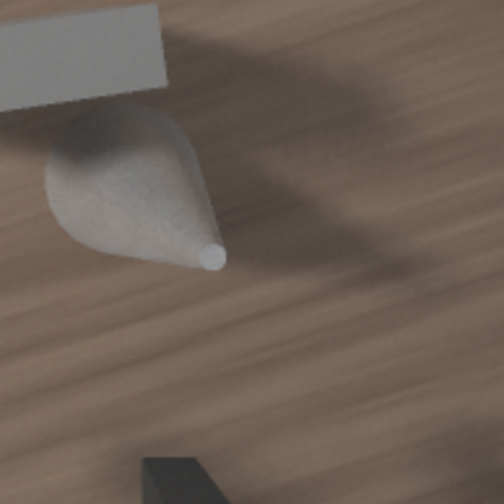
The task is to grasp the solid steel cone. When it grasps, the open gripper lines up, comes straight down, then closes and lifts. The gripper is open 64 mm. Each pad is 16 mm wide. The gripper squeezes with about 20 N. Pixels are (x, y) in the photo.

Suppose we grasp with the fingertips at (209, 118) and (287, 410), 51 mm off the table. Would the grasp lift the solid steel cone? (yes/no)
no
